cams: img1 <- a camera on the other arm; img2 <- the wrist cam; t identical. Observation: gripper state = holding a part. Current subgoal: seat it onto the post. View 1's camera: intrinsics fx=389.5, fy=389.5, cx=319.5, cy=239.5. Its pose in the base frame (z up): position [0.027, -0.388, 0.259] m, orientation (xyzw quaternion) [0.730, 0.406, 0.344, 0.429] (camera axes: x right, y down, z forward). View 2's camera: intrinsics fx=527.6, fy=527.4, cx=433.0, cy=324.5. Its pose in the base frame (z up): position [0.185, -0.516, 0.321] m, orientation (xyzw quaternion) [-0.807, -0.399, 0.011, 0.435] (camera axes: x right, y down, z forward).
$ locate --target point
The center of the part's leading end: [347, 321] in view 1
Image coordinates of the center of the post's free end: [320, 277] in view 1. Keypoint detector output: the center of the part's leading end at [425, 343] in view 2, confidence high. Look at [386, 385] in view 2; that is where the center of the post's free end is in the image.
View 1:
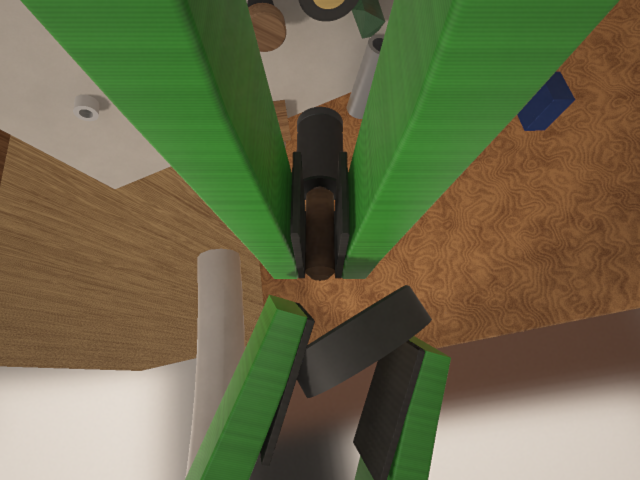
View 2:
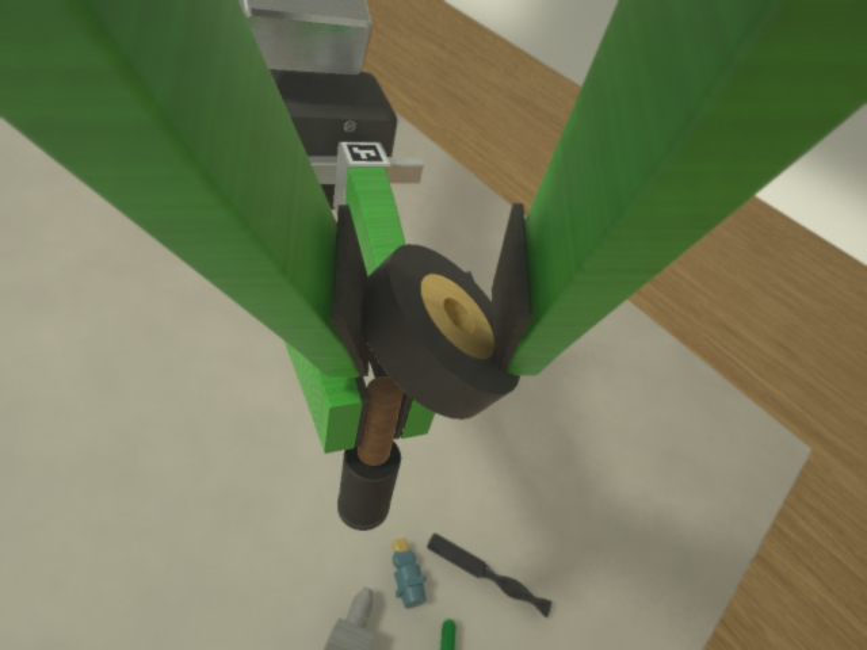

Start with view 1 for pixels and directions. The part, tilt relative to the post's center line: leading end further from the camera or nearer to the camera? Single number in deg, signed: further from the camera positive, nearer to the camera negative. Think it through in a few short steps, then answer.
If it were straight, the part would be seen about 77° from end-on
It's seen about 89° from end-on
Its tail end leans 89 - 77 = 12° further from the camera, so its leading end points nearer to the camera
Answer: -12
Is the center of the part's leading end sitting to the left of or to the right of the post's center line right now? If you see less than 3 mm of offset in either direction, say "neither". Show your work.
Leading end at [347, 321], post at [320, 277]
Gap along the axis ≈ 14.0 mm
Pushed straight on, it lands at [346, 277]
Its miss has a component of 26.2 px to the right
Scale that way ≈ 3.14 px/mm
Offset = 26.2 / 3.14 = 8.3 mm
Answer: Right
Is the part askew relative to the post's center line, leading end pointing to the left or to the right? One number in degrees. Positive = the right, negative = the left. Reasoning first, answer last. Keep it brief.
Leading end at [347, 321]
10 mm back along its center line: [365, 350]
If it were straight, that would be at [348, 355]
The difference has a component of 17.4 px to the right
At about 3.41 px/mm, that's 17.4 / 3.41 = 5.1 mm
Its tail end leans asin(5.1 / 10) = 31° that way, so its leading end points to the left
Answer: -31
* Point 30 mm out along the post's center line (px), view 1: [320, 377]
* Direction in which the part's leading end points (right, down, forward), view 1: [-0.52, -0.83, 0.23]
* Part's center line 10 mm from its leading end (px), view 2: [453, 320]
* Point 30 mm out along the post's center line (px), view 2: [402, 297]
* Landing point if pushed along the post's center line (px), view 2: [416, 380]
